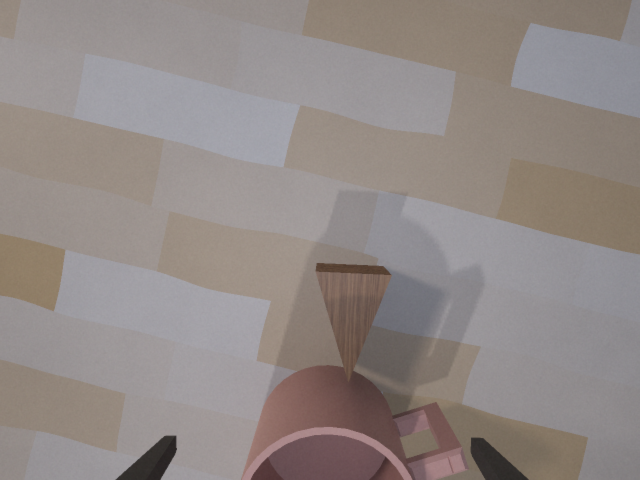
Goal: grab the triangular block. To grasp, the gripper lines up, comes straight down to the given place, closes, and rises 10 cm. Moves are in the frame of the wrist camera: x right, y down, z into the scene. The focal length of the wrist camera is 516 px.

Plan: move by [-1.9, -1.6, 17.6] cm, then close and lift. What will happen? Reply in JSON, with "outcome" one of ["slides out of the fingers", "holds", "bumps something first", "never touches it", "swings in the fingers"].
{"outcome": "bumps something first"}

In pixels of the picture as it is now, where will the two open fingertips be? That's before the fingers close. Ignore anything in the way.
[226, 303] and [356, 304]
